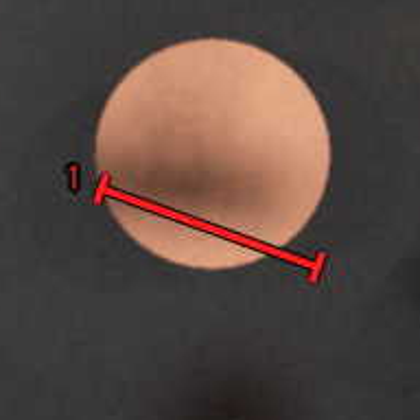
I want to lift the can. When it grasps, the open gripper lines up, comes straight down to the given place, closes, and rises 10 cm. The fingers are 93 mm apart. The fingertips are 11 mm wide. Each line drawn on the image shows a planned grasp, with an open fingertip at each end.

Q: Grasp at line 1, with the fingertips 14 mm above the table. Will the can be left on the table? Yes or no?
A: Yes
